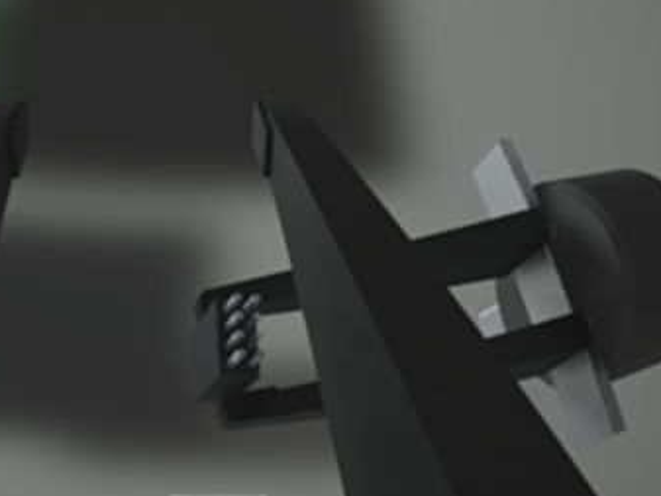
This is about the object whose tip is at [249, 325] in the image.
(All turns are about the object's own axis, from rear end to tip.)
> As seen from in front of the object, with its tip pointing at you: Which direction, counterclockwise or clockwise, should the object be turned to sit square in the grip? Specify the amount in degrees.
counterclockwise, 11 deg
